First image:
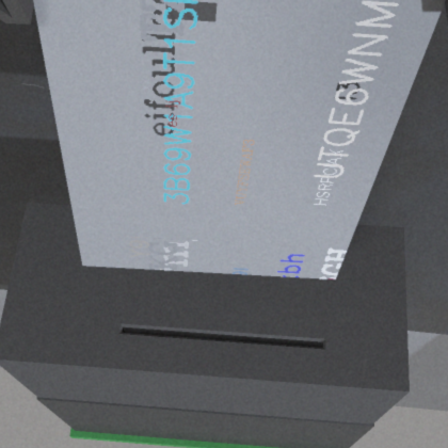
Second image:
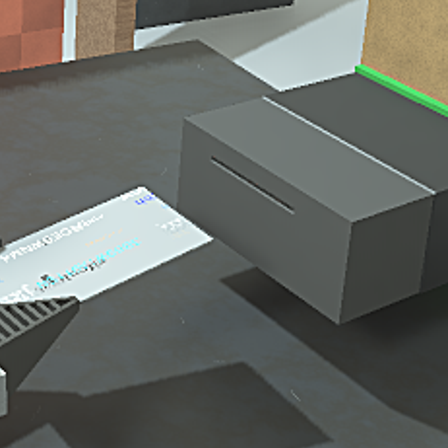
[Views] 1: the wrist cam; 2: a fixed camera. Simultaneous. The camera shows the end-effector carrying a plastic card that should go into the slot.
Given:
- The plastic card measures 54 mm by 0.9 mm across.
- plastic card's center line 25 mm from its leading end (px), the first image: (217, 197)

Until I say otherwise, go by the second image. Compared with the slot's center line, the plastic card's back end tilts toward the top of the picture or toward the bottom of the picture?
down

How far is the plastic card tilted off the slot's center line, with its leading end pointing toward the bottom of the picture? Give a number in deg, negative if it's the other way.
-6
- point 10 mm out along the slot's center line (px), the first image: (221, 324)
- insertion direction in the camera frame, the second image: [0.81, -0.16, 0.57]
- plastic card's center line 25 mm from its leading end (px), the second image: (125, 235)
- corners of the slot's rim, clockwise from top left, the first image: (125, 326), (320, 341), (320, 346), (124, 331)
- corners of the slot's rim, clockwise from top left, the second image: (213, 158), (291, 208), (291, 211), (212, 161)
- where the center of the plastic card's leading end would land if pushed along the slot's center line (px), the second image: (254, 188)
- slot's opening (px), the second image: (250, 183)
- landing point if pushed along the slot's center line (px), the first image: (213, 331)

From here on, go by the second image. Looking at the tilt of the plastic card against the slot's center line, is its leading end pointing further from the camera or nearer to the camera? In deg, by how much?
9° nearer
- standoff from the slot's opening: 42 mm
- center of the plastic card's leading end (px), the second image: (176, 212)

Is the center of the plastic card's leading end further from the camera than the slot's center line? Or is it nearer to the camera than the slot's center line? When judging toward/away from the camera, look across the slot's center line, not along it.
nearer

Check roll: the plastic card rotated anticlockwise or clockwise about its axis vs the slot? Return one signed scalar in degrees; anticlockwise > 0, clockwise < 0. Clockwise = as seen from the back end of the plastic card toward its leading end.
3

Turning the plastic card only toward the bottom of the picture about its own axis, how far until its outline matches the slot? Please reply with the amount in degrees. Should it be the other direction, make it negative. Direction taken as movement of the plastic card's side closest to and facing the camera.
3
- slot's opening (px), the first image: (221, 336)
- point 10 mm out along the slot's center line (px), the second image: (233, 189)
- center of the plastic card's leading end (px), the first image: (209, 271)

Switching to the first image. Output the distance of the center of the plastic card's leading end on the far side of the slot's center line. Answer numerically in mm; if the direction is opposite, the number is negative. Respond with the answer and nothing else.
2
